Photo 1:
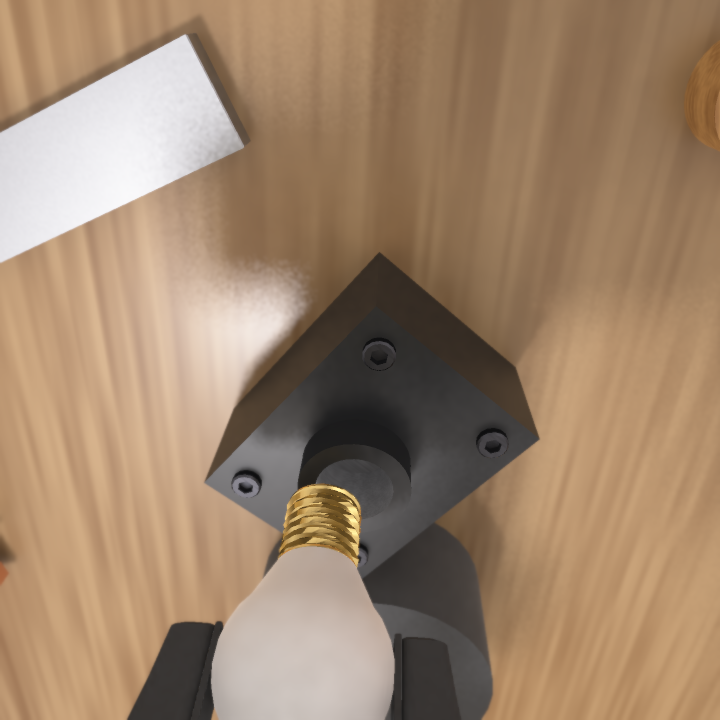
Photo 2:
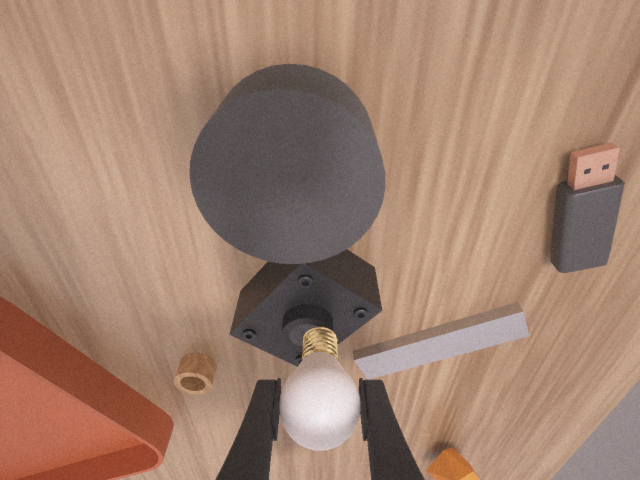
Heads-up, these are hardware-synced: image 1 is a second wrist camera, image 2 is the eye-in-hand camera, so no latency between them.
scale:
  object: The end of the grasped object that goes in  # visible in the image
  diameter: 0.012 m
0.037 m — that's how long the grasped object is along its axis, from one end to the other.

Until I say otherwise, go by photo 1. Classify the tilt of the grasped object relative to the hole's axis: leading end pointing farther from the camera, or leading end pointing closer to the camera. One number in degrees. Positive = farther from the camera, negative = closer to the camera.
-8

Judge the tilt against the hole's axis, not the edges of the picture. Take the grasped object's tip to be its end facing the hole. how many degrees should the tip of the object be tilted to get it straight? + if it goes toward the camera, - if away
-8°

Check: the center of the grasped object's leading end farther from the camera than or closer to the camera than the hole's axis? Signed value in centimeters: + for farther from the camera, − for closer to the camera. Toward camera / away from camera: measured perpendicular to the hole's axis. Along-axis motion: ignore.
0.19

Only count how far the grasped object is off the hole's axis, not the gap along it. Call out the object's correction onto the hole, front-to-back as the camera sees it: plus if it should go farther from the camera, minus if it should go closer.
-1.9 mm

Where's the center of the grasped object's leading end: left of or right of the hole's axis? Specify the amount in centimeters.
0.43 cm left

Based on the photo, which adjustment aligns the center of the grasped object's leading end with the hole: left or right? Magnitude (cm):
0.43 cm right
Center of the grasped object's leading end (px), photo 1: [325, 506]
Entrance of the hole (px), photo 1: [354, 490]
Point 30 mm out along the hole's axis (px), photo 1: [340, 658]
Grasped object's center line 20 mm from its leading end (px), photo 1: [309, 624]
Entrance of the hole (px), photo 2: [307, 336]
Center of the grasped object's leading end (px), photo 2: [319, 338]
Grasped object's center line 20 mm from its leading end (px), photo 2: [319, 386]
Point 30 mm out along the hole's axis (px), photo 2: [303, 419]
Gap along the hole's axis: 0.24 cm
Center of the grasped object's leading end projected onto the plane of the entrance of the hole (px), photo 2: [320, 333]
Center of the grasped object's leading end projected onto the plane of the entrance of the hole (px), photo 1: [326, 496]

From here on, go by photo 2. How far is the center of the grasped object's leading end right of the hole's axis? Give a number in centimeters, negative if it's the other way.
0.44

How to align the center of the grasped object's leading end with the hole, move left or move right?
Left
